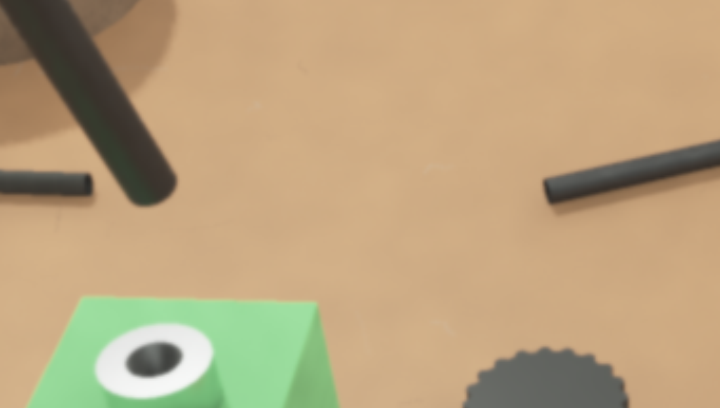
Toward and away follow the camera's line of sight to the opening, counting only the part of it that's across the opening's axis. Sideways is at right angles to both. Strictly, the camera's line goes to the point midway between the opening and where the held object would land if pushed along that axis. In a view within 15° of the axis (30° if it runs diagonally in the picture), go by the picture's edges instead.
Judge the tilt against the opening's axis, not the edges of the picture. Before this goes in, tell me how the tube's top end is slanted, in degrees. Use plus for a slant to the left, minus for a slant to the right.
+12.8°
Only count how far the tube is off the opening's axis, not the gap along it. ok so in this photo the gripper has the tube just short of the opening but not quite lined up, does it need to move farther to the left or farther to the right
farther to the left
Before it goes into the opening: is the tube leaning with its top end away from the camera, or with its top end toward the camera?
toward
